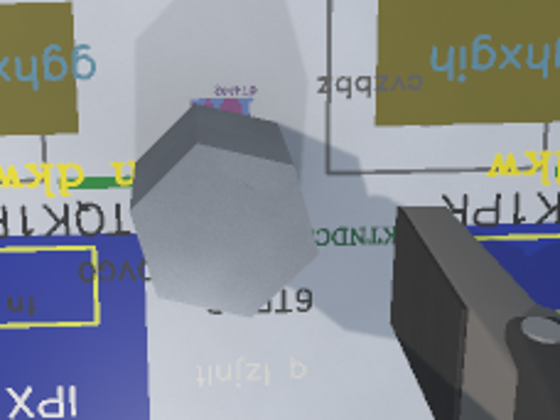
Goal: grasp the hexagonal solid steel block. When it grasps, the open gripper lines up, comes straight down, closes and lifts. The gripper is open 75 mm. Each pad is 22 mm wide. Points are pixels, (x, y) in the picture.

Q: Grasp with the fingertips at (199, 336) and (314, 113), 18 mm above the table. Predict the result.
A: It's held firmly, and lifts cleanly.
